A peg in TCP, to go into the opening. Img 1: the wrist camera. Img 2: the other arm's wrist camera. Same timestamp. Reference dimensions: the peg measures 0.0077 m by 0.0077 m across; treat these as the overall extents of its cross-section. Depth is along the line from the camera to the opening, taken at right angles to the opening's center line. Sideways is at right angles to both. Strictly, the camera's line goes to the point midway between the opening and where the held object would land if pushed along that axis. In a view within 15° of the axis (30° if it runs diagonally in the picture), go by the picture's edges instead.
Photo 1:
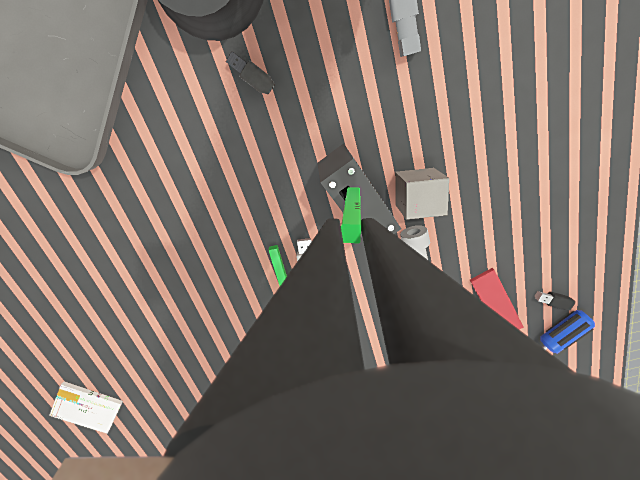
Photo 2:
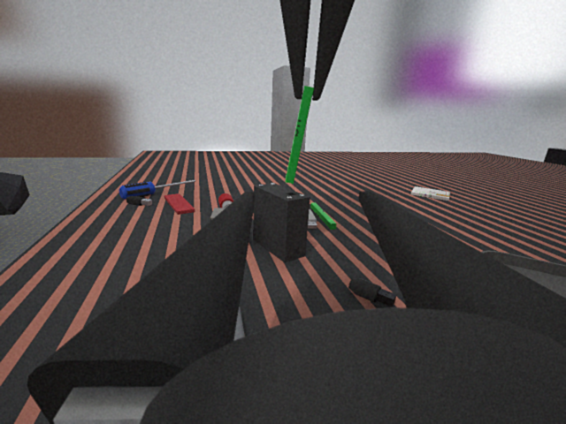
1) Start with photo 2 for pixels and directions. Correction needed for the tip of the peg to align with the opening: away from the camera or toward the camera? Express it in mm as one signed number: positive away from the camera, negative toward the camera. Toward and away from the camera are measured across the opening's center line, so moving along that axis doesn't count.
3.5
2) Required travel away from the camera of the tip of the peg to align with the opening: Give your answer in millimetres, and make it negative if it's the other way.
3.5
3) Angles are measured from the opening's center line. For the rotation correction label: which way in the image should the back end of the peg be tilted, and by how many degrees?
Left, 8°
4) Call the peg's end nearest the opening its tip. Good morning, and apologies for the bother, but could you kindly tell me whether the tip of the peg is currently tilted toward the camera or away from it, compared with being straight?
Away
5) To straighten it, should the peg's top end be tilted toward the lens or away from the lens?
Away from the lens, 5 degrees.
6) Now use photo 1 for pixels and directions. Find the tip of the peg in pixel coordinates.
[353, 193]
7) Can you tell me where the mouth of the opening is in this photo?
[346, 193]
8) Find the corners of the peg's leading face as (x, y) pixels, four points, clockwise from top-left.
[347, 187], [360, 187], [359, 200], [347, 199]
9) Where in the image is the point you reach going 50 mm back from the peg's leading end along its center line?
[352, 213]
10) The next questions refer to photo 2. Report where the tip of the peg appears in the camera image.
[289, 181]
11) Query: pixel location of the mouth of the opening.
[291, 194]
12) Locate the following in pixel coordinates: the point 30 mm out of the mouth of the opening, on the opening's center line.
[293, 162]
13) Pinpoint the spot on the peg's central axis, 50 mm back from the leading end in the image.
[300, 126]
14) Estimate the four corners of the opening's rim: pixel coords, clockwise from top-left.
[285, 193], [292, 192], [297, 194], [290, 195]
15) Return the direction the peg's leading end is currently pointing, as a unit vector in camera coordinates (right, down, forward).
[-0.18, 0.89, 0.41]
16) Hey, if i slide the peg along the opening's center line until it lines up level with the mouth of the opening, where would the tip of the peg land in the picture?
[288, 194]
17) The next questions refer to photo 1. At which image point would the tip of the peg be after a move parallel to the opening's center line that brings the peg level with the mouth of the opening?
[351, 188]
